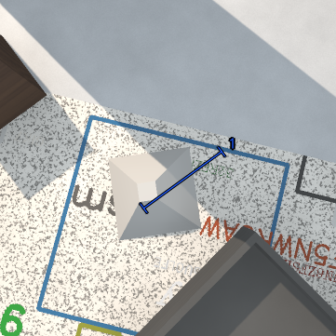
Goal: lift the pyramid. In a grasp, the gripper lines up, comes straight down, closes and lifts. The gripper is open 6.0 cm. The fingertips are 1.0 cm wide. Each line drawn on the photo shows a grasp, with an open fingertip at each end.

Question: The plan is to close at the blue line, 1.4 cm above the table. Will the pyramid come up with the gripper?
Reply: No.
